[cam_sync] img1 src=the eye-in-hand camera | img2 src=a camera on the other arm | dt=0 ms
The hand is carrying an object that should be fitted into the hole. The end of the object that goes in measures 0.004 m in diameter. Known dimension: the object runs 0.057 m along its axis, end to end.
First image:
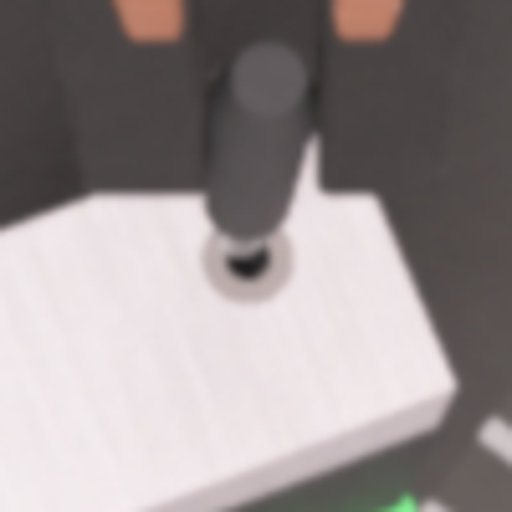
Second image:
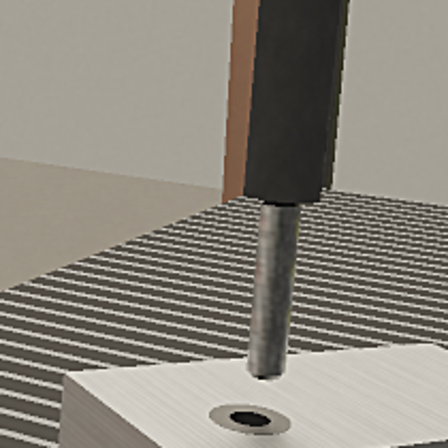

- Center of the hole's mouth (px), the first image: [247, 258]
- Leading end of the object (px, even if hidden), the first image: [239, 236]
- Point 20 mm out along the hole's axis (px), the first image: [250, 199]
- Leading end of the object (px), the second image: [265, 376]
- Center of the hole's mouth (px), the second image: [250, 419]
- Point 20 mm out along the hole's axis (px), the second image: [276, 229]
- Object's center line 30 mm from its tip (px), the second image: [293, 70]
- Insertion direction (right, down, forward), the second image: [-0.10, 0.93, 0.36]
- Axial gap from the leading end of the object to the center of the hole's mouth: 5 mm
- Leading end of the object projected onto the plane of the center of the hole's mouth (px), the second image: [258, 422]
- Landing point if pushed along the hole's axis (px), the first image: [239, 250]
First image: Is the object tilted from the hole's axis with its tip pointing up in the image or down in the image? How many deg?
Up, 5°
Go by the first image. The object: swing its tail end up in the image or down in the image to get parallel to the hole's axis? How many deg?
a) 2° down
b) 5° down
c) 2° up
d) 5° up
d
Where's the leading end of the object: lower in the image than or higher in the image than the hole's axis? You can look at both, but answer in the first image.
Higher
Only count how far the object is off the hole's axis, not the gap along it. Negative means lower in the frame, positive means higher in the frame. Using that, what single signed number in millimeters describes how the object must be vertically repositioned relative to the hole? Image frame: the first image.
-1 mm
